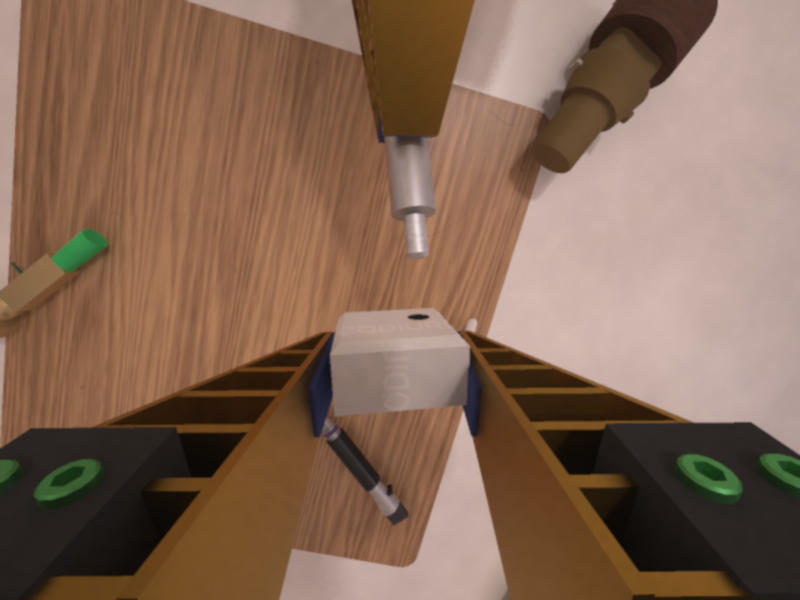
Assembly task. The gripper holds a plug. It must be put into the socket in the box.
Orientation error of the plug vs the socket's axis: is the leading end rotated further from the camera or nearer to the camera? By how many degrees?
17° nearer
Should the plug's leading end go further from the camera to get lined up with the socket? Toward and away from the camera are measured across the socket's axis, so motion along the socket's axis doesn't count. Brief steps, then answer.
Leading end at (417, 257), socket at (418, 317)
Gap along the axis ≈ 15.9 mm
Pushed straight in, it lands at (418, 320)
Its miss has a component of 3.5 px nearer to the camera
Scale that way ≈ 1.07 px/mm
Offset = 3.5 / 1.07 = 3.3 mm
So: Yes
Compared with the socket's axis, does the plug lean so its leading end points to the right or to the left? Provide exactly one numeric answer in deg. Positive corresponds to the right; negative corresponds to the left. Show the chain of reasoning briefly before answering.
Leading end at (417, 257)
30 mm back along its center line: (406, 140)
If it were straight, that would be at (416, 123)
The difference has a component of 10.5 px to the left
At about 4.22 px/mm, that's 10.5 / 4.22 = 2.5 mm
Its rear end leans asin(2.5 / 30) = 5° that way, so its leading end points to the right
So: 5
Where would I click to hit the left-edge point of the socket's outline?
(407, 317)
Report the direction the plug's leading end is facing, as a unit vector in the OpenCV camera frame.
[0.09, 0.99, -0.08]
